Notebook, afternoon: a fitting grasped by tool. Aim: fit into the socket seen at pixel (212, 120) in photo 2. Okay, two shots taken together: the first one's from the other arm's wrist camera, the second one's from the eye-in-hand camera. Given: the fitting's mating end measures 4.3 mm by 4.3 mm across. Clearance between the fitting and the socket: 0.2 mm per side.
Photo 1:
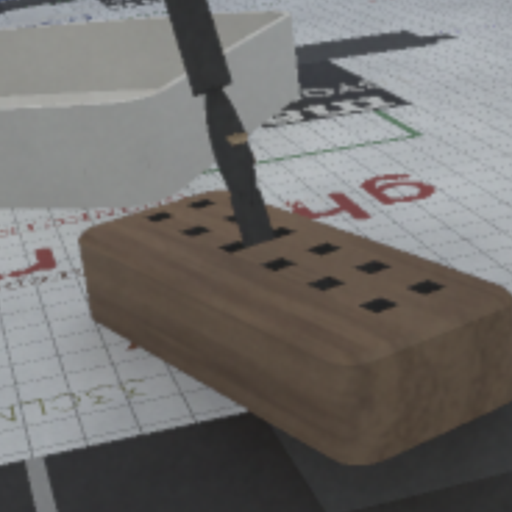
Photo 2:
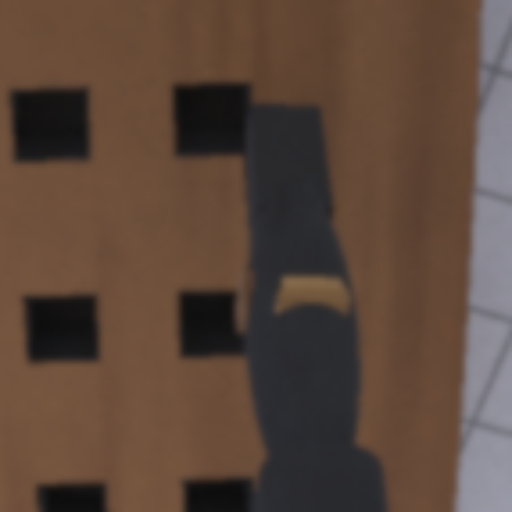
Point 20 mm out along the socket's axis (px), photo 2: x=229, y=230

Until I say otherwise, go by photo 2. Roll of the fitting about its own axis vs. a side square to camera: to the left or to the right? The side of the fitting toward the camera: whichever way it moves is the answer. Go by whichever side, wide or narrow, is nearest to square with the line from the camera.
Right
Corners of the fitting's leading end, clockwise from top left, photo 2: x=249, y=100, x=320, y=104, x=312, y=158, x=242, y=155

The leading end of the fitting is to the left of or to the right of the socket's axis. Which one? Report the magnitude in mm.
Right, 4.0 mm

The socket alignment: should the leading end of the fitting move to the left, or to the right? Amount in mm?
Left, 4.0 mm
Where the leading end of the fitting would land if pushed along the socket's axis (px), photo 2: x=274, y=105
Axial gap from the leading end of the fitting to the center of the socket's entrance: 5.4 mm
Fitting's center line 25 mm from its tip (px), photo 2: x=311, y=438
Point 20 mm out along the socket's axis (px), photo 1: x=266, y=159
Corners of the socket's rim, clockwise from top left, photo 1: x=260, y=264, x=281, y=257, x=296, y=263, x=275, y=271
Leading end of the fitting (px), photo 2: x=281, y=130

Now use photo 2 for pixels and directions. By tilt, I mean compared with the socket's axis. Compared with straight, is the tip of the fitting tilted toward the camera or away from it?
The tip is tilted 21° toward the camera.
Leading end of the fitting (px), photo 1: x=260, y=243
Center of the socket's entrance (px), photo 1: x=278, y=264

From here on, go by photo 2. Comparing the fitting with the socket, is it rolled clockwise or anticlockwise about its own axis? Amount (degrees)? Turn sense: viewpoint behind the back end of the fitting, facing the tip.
Clockwise, 5 degrees
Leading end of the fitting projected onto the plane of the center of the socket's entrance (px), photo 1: x=263, y=271

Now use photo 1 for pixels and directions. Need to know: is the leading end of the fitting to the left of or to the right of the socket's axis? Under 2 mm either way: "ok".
Left
